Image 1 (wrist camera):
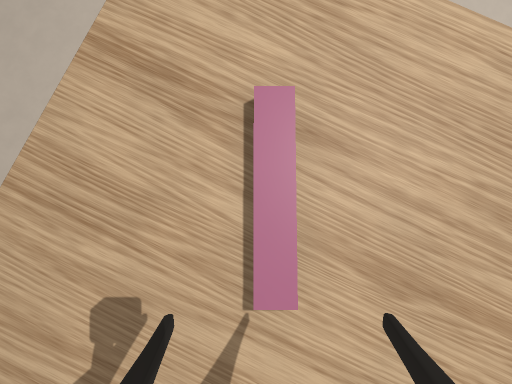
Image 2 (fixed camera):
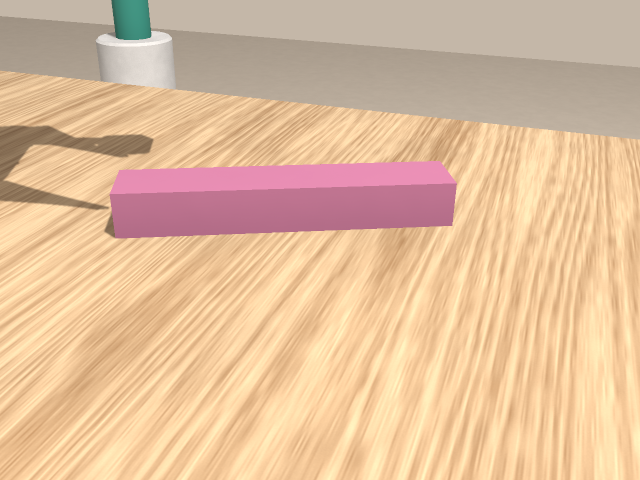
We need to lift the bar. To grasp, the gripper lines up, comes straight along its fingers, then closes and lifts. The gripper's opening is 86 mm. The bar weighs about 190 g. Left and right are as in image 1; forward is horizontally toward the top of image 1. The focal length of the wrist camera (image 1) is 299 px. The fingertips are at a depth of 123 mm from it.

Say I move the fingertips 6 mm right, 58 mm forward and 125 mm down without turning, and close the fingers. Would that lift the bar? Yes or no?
No

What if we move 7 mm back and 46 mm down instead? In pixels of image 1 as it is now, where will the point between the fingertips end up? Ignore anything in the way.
(272, 306)

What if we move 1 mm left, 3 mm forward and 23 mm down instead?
(273, 299)

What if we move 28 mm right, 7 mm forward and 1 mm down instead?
(345, 302)

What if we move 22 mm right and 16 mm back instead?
(333, 361)
